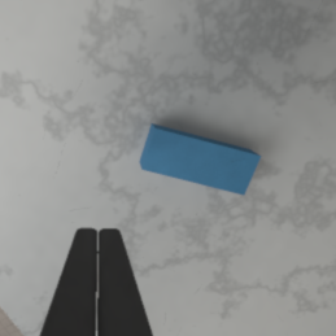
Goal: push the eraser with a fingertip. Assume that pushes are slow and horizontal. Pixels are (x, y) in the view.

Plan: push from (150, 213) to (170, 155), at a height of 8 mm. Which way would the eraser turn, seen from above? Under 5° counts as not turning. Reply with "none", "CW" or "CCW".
CW
